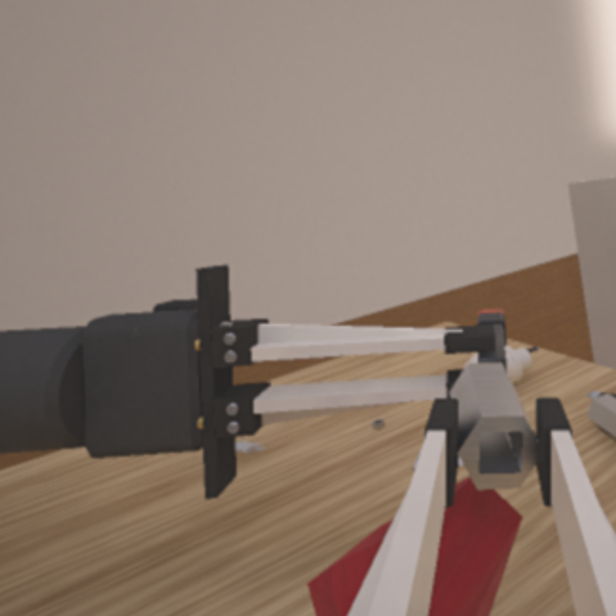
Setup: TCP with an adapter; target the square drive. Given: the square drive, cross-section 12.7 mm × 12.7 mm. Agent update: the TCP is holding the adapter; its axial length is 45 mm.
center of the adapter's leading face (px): [483, 391]
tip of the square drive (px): [492, 373]
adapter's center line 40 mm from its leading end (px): [498, 444]
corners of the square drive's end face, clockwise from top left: [479, 361], [504, 360], [505, 385], [480, 386]
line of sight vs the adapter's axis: 24°
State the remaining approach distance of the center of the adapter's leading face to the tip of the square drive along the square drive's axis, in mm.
Can't tell exactly from this far: probably 6 to 29 mm. A closer look would help.
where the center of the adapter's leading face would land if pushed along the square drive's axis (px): [484, 375]
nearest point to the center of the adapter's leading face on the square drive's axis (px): [492, 388]
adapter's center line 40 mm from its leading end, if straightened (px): [482, 433]
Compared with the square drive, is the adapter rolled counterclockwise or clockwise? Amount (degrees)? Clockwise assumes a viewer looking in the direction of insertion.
clockwise, 5°
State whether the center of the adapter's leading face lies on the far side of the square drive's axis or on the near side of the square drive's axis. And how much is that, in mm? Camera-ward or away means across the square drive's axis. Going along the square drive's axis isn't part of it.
far side, 1 mm
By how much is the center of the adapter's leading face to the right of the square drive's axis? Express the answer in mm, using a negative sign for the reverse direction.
-4
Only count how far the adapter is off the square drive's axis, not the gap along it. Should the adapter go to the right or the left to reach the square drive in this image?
The right
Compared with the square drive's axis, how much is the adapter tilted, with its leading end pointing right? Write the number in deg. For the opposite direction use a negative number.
-7
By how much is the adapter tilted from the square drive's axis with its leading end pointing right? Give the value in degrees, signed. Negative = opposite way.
-7
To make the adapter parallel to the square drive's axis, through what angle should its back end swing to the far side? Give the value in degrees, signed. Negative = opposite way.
-5
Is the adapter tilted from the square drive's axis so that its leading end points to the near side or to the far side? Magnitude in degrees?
near side, 5°
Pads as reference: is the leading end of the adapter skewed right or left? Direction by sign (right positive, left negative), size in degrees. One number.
-7
